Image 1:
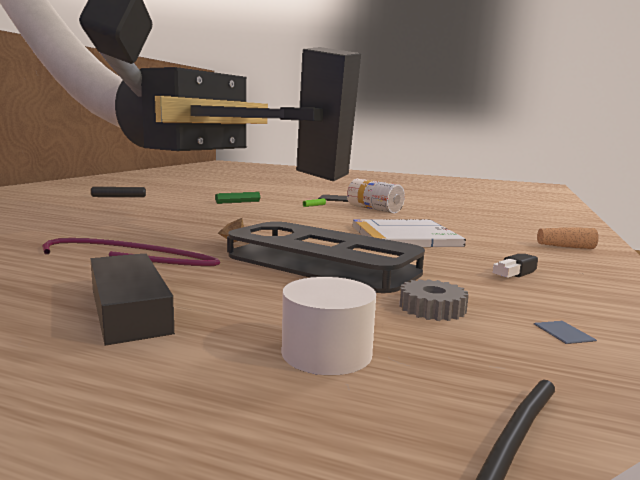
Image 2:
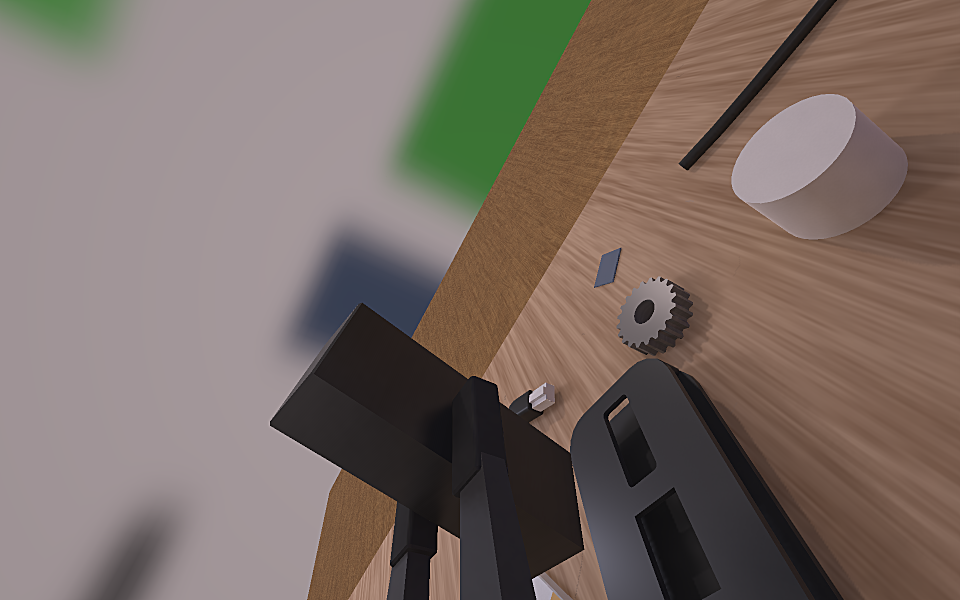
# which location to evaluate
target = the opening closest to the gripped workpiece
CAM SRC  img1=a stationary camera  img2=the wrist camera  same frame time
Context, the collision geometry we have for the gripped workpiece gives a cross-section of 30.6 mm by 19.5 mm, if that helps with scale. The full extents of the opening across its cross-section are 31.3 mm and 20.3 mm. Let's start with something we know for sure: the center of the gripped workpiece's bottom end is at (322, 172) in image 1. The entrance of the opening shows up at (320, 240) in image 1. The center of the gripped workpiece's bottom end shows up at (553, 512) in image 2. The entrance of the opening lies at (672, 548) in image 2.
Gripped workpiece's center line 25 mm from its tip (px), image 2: (487, 469)
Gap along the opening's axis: 48 mm
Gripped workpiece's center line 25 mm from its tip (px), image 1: (325, 137)

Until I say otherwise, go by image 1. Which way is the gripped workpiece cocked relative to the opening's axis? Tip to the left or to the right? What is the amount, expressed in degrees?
2° left

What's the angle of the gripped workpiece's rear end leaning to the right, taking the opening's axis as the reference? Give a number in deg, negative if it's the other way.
2
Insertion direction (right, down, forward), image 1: [-0.03, 0.97, 0.24]
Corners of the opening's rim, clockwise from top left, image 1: (293, 239), (309, 234), (346, 241), (331, 246)
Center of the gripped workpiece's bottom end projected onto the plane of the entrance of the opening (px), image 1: (319, 240)
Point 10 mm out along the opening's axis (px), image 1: (320, 226)
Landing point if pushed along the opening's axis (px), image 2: (672, 548)
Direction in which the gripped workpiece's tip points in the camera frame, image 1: [-0.07, 0.89, 0.46]
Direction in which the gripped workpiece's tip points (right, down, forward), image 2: [0.76, 0.60, 0.25]

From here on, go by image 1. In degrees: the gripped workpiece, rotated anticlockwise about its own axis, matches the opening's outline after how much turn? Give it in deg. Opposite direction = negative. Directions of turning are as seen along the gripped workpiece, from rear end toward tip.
-1
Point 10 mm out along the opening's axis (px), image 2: (649, 541)

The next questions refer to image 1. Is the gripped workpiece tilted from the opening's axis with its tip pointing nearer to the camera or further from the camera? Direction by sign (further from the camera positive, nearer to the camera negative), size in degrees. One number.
13

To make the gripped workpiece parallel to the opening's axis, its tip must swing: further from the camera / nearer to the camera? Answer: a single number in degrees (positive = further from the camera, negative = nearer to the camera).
-13
